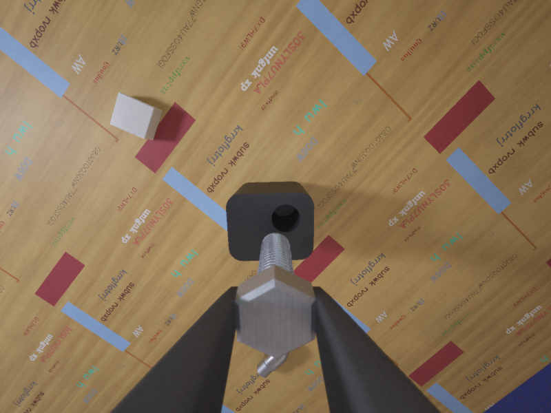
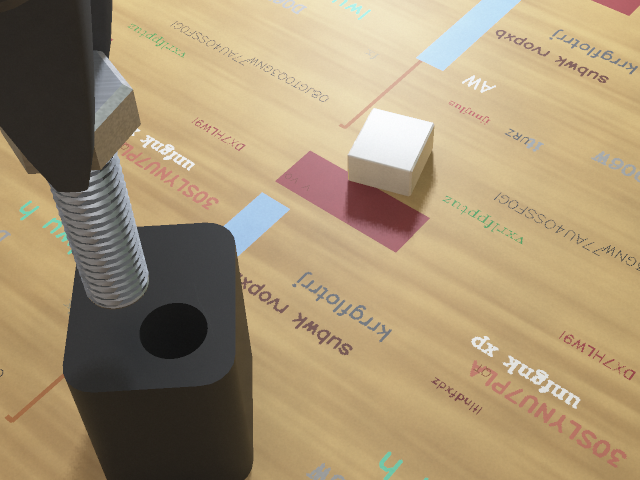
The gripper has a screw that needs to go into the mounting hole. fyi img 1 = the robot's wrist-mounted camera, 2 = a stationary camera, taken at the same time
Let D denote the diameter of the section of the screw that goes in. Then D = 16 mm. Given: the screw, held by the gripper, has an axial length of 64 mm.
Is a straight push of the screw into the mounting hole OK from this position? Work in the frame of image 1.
No. Move the screw 7.0 mm to the right and 12.0 mm toward the viewer. Then slide it straight in.
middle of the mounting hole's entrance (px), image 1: (285, 218)
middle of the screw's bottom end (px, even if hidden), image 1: (275, 245)
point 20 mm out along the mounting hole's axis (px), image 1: (287, 229)
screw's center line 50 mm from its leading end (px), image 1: (275, 297)
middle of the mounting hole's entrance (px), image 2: (173, 330)
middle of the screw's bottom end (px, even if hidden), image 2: (118, 285)
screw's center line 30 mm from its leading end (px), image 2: (93, 202)
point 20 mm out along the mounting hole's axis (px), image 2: (161, 281)
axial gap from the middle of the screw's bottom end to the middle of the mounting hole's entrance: 11.4 mm
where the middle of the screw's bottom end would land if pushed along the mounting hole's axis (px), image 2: (126, 312)
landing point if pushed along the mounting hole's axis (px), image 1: (275, 238)

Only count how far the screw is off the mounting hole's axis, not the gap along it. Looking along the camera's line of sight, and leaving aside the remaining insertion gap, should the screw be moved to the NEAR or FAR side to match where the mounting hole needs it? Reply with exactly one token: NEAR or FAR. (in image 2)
NEAR

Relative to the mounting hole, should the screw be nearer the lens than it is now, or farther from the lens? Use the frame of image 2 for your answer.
Nearer
